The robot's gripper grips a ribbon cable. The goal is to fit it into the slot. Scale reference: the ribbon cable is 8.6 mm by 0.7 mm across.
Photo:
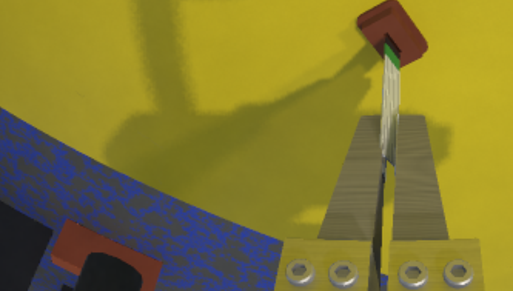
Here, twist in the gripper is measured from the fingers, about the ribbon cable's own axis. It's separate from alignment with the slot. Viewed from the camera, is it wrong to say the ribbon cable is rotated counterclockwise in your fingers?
No
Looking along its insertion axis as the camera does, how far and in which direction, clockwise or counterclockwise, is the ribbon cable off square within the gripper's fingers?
It's 29° counterclockwise off square in the fingers.
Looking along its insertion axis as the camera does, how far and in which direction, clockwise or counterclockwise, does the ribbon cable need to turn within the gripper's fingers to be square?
It needs to turn 29° clockwise in the fingers.
